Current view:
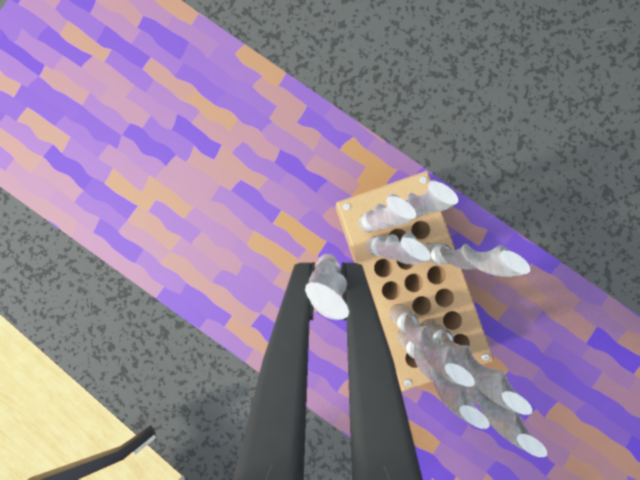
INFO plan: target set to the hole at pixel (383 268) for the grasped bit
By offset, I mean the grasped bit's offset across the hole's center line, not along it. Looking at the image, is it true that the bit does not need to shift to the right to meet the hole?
No

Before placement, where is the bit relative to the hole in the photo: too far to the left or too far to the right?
It's too far to the left.

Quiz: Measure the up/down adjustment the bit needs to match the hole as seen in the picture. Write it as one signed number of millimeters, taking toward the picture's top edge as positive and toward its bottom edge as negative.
-3.8 mm

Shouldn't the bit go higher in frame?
No

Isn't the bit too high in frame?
Yes
